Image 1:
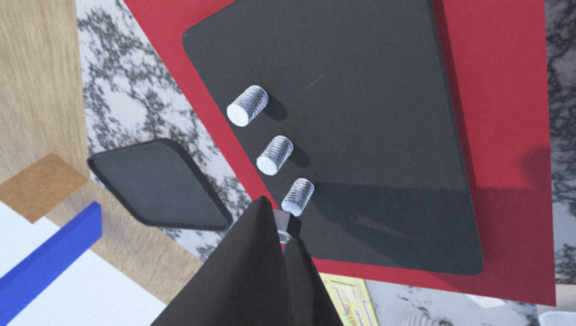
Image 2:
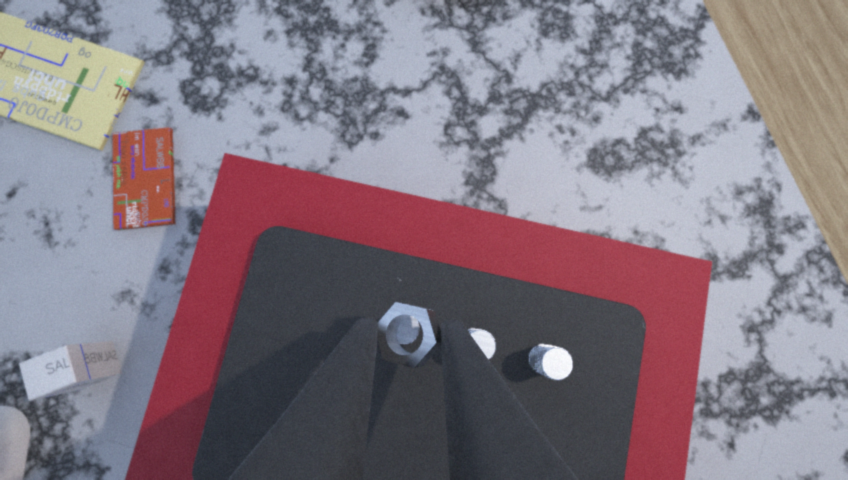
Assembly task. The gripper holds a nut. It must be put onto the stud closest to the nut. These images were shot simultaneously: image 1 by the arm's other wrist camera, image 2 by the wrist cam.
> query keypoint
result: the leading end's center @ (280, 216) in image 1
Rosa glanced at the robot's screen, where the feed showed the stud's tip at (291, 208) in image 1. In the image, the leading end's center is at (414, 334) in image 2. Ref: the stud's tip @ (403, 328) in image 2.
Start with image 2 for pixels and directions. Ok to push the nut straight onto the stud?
Not yet. Tilt the nut's rear end 20° to the right, pivoting on its leading end. Shift the nut 3.2 mm to the left and 1.5 mm toward the top of the picture. Then slide it straight on.
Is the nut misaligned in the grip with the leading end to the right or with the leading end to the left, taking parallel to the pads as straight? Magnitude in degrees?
20° right
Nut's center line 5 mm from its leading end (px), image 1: (278, 228)
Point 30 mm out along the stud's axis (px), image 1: (258, 264)
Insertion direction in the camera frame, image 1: [0.44, -0.62, 0.65]
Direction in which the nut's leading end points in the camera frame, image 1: [0.23, -0.84, 0.49]
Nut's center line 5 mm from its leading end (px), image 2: (408, 334)
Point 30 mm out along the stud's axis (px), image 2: (402, 331)
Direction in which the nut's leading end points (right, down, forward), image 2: [0.33, 0.18, 0.93]
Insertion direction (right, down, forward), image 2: [-0.01, 0.15, 0.99]
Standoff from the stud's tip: 8.3 mm
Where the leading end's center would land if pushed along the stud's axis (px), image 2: (414, 333)
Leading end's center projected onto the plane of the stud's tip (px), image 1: (289, 203)
